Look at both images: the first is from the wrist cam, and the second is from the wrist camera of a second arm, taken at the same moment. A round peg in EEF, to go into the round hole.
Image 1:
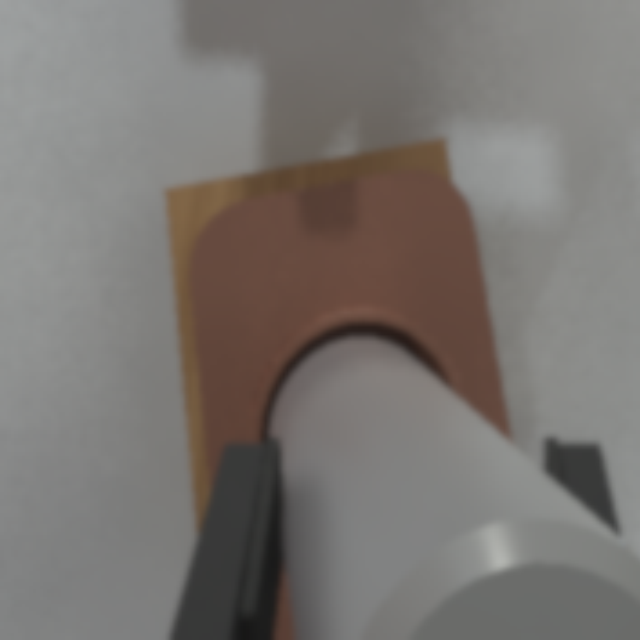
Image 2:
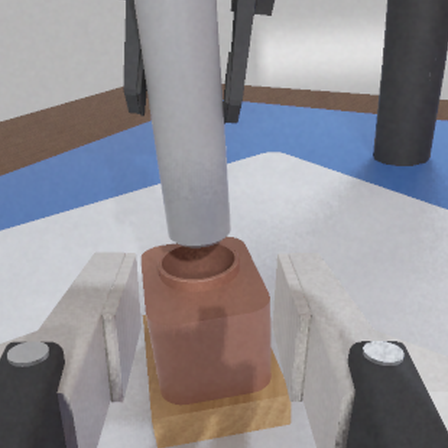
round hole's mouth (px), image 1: [360, 430]
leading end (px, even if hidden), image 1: [356, 432]
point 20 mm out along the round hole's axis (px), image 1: [374, 455]
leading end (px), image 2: [199, 235]
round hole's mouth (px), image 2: [198, 259]
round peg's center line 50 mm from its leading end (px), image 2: [187, 111]
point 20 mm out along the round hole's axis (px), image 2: [193, 218]
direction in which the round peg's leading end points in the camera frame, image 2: [0.07, 0.82, 0.56]
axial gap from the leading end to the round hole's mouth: 12.9 mm
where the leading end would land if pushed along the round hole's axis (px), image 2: [202, 261]
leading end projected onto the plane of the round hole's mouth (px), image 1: [348, 417]
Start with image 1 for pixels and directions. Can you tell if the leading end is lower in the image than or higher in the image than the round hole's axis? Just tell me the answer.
higher
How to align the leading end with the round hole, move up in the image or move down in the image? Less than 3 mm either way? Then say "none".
none
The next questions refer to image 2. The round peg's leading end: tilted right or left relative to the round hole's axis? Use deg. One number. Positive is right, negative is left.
0.2
